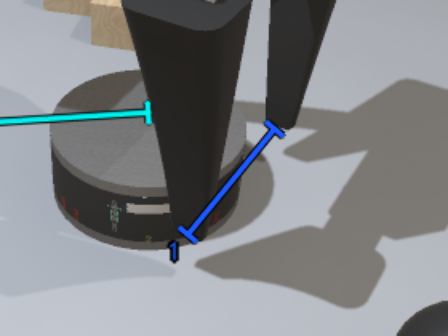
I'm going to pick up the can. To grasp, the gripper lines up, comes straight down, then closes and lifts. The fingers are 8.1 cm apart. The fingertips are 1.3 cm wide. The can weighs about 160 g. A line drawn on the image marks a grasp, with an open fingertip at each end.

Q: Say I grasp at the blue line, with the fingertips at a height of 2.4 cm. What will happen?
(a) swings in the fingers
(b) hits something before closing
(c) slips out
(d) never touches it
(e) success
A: c
